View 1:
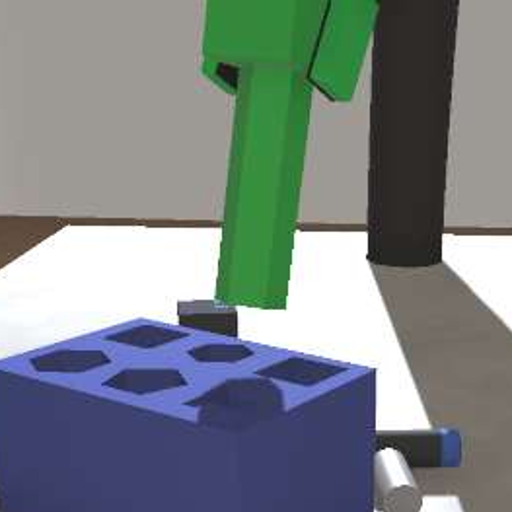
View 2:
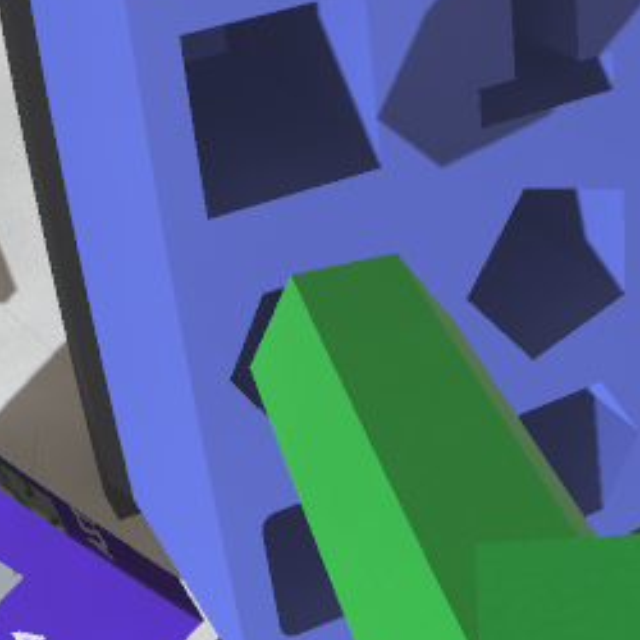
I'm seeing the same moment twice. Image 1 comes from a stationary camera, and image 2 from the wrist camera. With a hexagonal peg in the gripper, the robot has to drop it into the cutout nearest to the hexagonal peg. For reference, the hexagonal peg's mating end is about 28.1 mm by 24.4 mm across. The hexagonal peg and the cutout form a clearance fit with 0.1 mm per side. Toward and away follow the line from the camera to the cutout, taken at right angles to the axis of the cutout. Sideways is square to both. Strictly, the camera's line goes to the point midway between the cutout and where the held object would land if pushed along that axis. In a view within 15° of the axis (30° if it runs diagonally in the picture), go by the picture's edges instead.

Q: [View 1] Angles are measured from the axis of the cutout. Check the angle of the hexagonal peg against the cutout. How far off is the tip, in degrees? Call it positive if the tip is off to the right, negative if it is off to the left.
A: -8.2°
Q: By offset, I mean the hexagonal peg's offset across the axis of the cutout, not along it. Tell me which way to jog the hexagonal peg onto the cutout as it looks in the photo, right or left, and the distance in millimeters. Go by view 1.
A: Left, 12.1 millimeters
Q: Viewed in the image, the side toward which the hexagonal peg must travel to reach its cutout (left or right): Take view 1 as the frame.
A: Left
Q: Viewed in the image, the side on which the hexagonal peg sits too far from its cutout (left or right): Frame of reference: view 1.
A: Right
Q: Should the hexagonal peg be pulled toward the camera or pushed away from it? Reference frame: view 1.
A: pushed
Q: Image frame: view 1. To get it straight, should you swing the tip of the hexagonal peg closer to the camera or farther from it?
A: farther
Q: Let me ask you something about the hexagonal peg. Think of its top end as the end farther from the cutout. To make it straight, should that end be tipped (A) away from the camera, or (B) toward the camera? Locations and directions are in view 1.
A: B
